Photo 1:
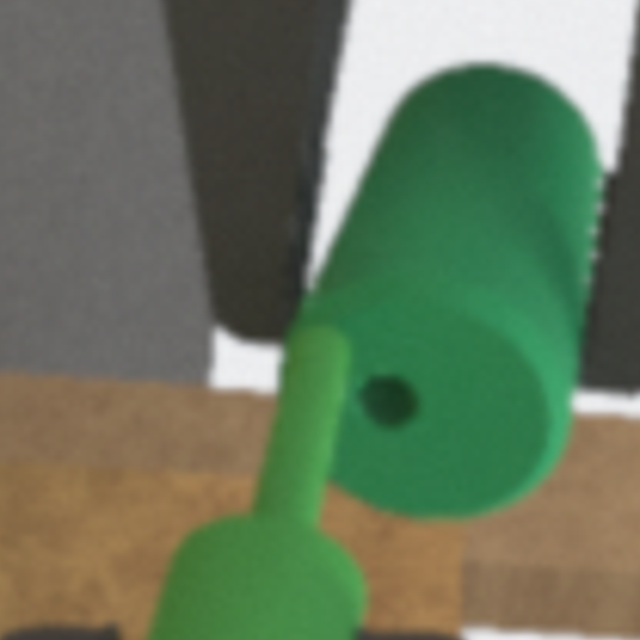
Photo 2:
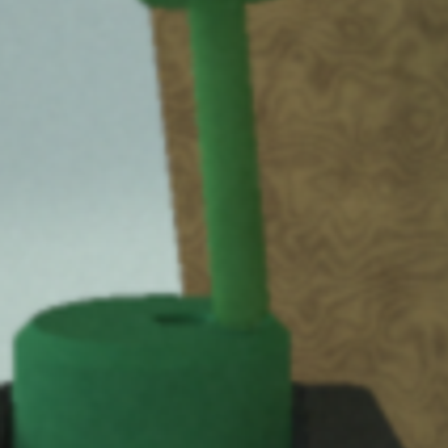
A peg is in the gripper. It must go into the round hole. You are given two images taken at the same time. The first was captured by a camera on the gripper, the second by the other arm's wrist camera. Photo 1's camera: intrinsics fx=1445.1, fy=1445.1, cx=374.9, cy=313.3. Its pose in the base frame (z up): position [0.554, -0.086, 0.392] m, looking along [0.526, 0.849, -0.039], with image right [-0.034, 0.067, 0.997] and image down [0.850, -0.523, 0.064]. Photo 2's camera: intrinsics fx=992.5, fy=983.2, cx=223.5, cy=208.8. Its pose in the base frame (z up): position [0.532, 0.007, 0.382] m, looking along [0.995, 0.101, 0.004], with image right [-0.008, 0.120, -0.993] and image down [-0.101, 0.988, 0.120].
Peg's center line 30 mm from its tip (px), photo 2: (218, 26)
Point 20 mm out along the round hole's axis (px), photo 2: (182, 128)
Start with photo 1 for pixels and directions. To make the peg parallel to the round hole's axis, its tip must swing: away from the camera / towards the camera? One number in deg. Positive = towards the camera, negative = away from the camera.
-1.5
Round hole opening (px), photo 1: (386, 402)
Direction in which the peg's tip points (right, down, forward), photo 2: [0.08, 1.00, 0.05]
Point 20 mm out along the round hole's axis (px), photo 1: (344, 534)
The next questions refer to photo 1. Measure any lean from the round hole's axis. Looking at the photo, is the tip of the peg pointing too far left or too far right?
It's pointing too far left.
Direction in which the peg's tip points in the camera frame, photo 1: [0.11, -0.56, 0.82]
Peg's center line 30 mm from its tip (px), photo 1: (273, 558)
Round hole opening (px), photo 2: (183, 317)
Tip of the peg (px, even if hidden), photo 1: (325, 337)
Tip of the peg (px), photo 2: (243, 329)
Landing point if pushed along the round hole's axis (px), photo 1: (325, 336)
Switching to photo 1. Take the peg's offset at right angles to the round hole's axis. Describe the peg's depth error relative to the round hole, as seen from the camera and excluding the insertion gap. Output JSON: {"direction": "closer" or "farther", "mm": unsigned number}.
{"direction": "closer", "mm": 4.9}
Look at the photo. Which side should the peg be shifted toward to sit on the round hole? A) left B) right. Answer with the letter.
B
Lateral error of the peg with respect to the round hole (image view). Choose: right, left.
Left
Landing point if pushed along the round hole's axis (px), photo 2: (243, 331)
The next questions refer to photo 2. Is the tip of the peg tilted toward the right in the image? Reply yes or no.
yes
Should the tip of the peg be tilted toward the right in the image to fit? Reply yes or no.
no
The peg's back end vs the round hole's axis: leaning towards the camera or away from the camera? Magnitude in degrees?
Away, 2.8 degrees
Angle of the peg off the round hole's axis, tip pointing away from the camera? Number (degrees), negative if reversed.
-2.8
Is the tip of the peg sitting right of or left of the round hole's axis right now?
Right
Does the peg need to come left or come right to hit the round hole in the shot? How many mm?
Left, 6.2 mm
